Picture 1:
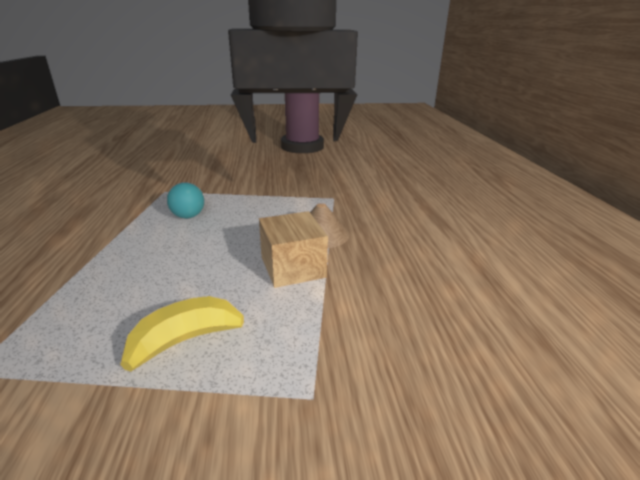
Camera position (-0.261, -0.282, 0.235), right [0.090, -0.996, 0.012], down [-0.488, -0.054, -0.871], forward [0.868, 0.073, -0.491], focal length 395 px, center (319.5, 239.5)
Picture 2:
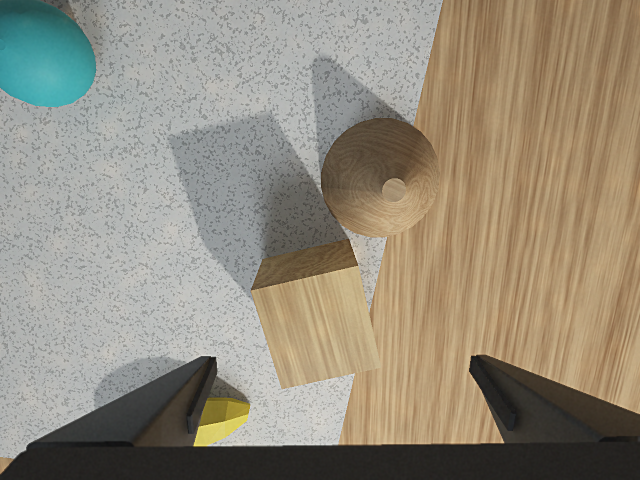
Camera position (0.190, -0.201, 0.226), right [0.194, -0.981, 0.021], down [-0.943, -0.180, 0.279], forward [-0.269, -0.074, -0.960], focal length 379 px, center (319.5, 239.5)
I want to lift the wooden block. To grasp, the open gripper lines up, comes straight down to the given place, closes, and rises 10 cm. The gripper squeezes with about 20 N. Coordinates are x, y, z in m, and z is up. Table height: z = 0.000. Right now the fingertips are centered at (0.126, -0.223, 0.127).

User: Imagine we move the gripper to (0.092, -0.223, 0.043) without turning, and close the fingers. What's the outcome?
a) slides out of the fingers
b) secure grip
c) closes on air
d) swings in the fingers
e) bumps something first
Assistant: b

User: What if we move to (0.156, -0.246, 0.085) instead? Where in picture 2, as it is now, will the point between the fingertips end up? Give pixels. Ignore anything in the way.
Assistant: (408, 242)

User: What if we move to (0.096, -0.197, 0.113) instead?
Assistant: (249, 401)

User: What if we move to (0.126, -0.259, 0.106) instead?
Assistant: (436, 344)

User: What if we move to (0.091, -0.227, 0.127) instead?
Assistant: (332, 456)

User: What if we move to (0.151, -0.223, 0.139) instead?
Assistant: (369, 305)

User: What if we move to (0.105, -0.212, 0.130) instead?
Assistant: (295, 422)

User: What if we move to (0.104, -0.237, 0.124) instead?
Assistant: (369, 421)
